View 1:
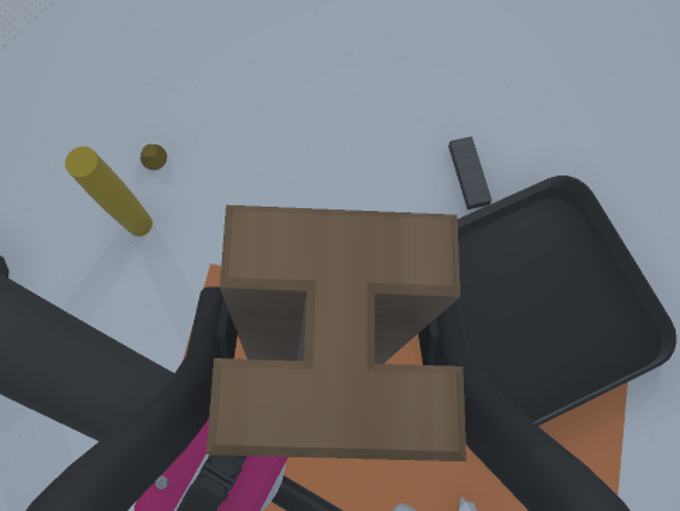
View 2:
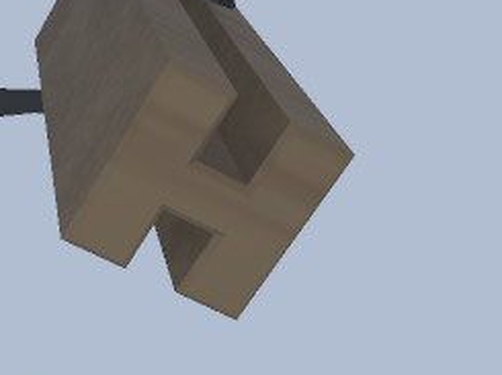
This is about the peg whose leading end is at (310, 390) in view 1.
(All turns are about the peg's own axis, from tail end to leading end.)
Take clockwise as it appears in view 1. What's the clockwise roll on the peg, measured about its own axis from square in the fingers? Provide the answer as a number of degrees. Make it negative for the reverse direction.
1

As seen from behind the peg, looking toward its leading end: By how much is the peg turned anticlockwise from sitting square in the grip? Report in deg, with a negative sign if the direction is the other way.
-1
